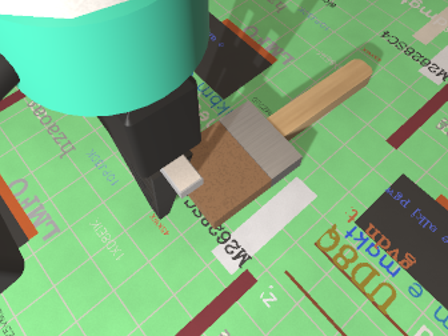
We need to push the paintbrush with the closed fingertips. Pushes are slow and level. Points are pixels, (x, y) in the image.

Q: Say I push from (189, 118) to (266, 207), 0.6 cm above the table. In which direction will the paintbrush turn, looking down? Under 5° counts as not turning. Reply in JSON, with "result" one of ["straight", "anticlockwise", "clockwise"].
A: {"result": "anticlockwise"}
